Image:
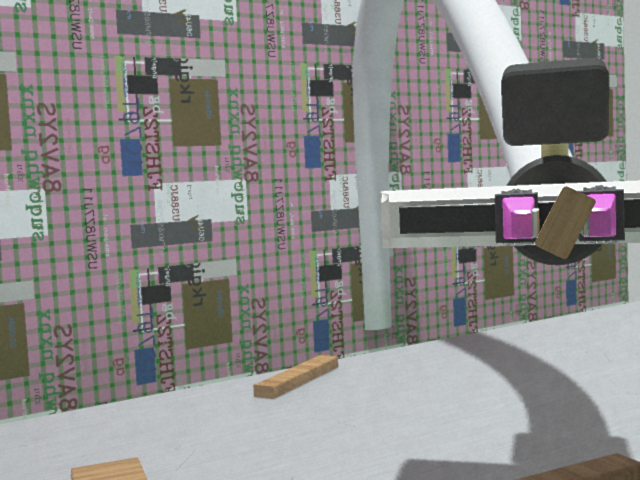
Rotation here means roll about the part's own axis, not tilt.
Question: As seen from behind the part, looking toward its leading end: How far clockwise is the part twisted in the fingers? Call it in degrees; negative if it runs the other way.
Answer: -28
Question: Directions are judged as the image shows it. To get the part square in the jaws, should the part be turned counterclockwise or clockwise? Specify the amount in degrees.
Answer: 28 deg counterclockwise
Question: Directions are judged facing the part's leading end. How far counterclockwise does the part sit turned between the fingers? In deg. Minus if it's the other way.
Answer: -28
